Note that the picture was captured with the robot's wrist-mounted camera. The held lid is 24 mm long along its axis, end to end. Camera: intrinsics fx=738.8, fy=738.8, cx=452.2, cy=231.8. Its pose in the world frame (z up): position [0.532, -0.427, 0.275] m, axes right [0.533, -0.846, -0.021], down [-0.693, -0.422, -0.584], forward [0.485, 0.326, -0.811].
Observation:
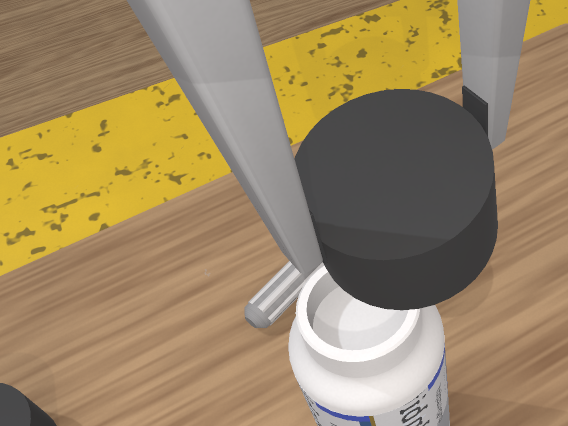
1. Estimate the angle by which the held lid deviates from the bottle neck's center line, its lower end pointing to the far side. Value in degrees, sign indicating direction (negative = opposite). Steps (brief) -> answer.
If it were straight, the held lid would be seen about 36° from end-on
It's seen about 31° from end-on
Its top leans 36 - 31 = 5° to the near side, so its lower end points to the far side
So: 5
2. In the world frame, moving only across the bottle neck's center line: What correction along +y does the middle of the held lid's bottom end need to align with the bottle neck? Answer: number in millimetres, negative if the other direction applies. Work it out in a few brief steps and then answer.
Move right ≈ -15.4 mm, along [0.70, -0.72, 0.00]
Move to the far side ≈ 6.1 mm, along [0.72, 0.70, 0.00]
y: -15.4 × -0.72 + 6.1 × 0.7 = 15.4 mm
So: 15.4
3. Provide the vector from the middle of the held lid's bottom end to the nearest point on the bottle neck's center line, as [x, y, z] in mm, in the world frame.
[-6.3, 15.3, 0.0]
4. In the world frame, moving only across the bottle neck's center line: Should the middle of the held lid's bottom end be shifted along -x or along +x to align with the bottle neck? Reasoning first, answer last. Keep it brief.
Move right ≈ -15.4 mm, along [0.70, -0.72, 0.00]
Move to the far side ≈ 6.1 mm, along [0.72, 0.70, 0.00]
x: -15.4 × 0.7 + 6.1 × 0.72 = -6.4 mm
So: -x
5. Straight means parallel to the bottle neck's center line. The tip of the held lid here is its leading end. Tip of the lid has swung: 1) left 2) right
2
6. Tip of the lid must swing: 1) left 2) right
1
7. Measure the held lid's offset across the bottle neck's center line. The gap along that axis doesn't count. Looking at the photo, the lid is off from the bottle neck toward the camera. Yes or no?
Yes
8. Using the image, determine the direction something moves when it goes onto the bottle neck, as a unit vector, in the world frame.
[0.00, 0.00, -1.00]
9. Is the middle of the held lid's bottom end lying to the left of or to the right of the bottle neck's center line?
Right
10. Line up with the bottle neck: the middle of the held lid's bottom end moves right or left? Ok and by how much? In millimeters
15.4 mm left
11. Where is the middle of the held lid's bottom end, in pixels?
[407, 227]
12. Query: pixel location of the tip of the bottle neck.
[358, 303]
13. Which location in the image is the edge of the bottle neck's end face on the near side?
[366, 357]
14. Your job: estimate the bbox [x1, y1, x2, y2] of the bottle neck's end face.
[297, 254, 417, 358]
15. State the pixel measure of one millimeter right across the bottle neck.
3.7
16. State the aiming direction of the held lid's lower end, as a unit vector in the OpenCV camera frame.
[0.08, 0.49, 0.87]
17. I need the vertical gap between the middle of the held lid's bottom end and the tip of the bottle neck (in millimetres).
38.5
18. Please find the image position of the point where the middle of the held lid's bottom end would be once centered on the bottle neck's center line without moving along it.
[337, 218]
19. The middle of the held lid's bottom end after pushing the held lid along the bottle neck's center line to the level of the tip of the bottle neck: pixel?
[417, 312]
